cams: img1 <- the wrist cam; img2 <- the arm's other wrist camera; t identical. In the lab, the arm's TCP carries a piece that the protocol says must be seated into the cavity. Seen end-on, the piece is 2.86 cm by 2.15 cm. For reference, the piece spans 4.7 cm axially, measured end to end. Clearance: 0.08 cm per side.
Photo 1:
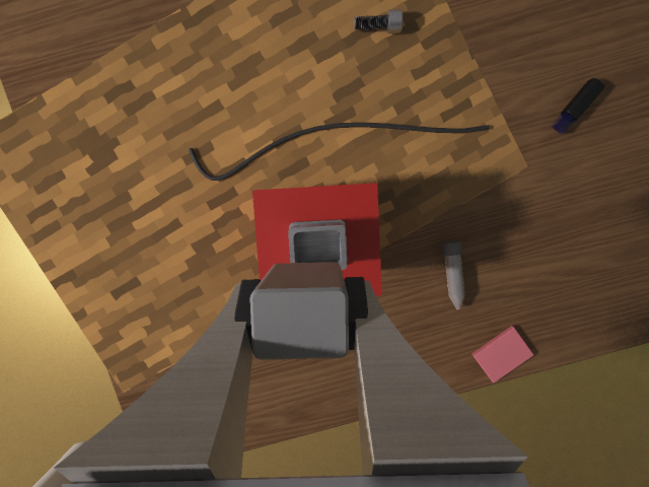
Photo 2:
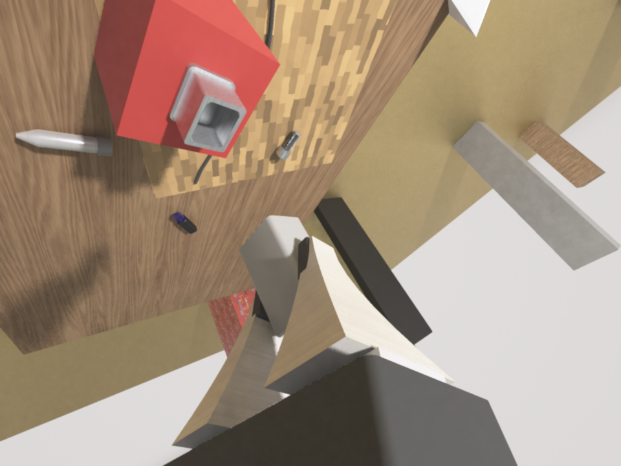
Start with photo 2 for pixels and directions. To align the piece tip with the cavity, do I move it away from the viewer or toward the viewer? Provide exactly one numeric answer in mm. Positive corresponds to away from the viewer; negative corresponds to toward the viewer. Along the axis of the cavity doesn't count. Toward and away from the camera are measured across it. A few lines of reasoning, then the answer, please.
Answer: Tip at (268, 233), cavity at (215, 126)
Gap along the axis ≈ 88.5 mm
Pushed straight in, it lands at (211, 120)
Its miss has a component of 7.6 px toward the viewer
Scale that way ≈ 1.35 px/mm
Offset = 7.6 / 1.35 = 5.6 mm
Answer: 5.6

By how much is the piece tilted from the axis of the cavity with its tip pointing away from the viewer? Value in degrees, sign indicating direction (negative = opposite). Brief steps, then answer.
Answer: Tip at (268, 233)
30 mm back along its center line: (294, 285)
If it were straight, that would be at (294, 285)
The difference has a component of 0.0 px away from the viewer
At about 0.6 px/mm, that's 0.0 / 0.6 = 0.0 mm
Its tail end leans asin(0.0 / 30) = 0° that way
Answer: 0

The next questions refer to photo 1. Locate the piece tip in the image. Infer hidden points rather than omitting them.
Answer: (306, 287)

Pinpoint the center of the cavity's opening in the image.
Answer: (317, 249)

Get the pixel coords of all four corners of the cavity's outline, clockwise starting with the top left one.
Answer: (293, 232), (340, 229), (341, 265), (295, 268)

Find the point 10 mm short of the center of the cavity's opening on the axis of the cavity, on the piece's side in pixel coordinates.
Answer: (317, 251)

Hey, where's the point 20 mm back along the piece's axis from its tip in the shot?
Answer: (304, 300)

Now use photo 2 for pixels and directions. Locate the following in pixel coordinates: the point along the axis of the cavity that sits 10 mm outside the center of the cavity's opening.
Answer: (220, 137)

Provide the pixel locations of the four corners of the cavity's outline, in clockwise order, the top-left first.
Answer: (208, 100), (241, 112), (221, 148), (189, 141)

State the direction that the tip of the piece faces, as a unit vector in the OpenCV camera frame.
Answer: [-0.46, -0.79, 0.40]

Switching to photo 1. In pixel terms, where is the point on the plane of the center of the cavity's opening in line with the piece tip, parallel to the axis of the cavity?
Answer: (312, 256)

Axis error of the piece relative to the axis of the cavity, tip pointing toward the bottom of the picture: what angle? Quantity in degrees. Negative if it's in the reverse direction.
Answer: 0
